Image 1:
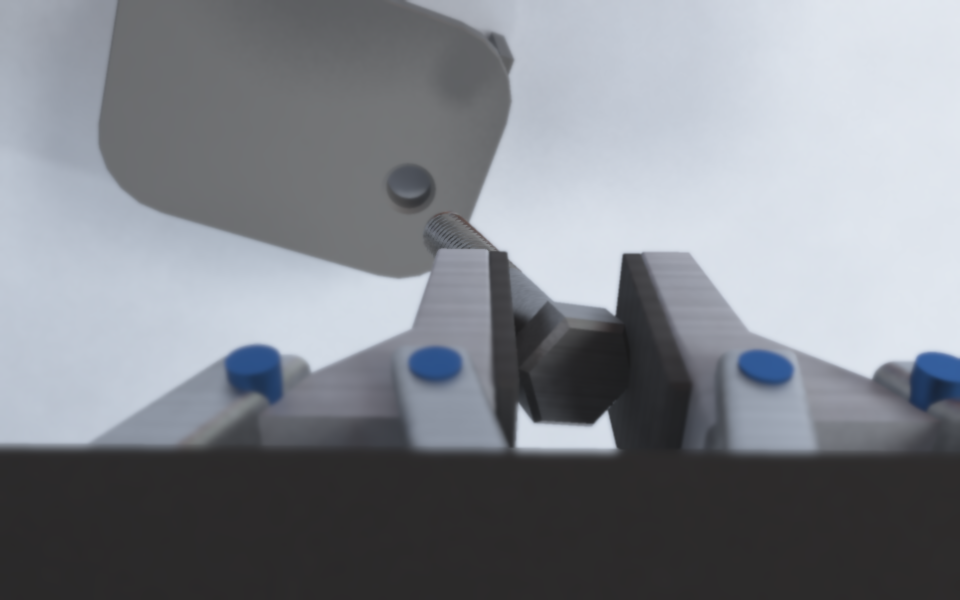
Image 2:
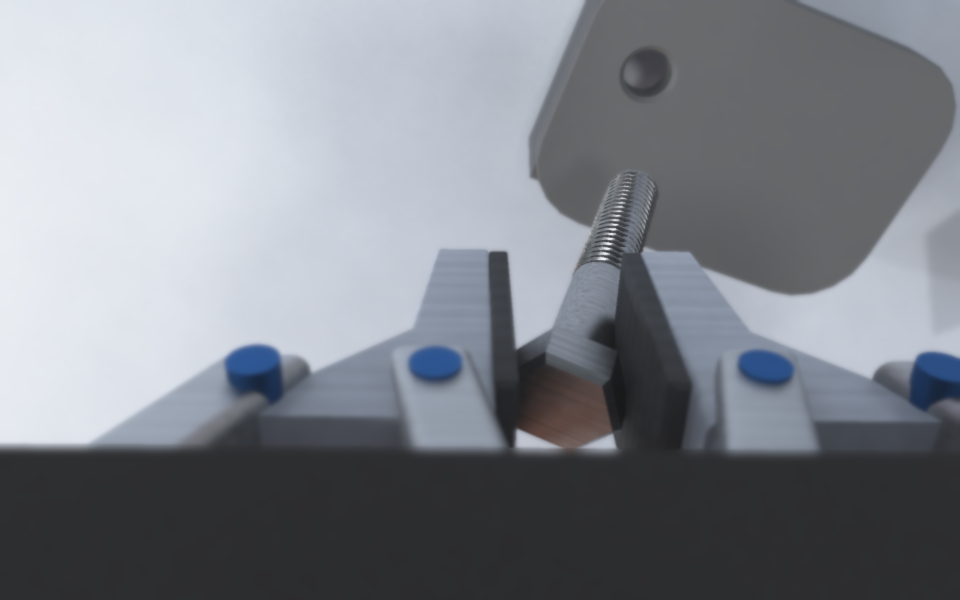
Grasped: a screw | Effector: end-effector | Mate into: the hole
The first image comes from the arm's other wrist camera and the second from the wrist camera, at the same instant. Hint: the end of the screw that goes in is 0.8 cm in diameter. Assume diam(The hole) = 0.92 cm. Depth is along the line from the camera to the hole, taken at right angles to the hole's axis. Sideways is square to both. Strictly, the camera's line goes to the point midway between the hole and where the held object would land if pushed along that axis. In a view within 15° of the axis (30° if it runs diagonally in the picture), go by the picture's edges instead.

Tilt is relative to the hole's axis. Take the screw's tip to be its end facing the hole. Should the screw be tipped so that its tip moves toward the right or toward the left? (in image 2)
Its tip should move toward the left.
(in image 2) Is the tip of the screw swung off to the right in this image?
Yes.
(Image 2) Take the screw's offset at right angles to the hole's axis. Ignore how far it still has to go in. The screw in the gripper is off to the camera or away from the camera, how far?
Away from the camera, 3.6 mm.
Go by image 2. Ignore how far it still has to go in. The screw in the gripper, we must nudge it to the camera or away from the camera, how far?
To the camera, 3.6 mm.
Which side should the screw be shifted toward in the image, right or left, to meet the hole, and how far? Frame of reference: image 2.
Right, 9.3 mm
